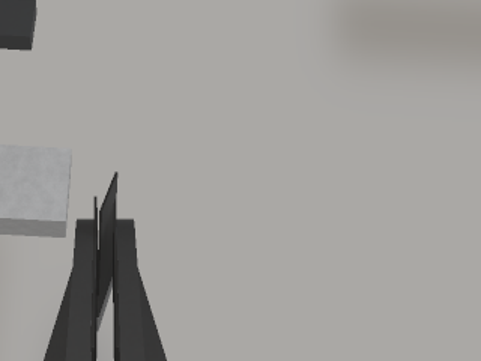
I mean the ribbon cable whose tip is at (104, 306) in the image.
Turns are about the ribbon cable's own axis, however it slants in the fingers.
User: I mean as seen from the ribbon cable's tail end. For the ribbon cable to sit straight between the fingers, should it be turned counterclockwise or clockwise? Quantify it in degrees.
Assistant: counterclockwise, 16.7°

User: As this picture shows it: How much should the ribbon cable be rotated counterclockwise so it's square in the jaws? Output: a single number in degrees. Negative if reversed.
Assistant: +16.7

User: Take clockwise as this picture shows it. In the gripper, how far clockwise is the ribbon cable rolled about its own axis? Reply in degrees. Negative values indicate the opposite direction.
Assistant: +16.7
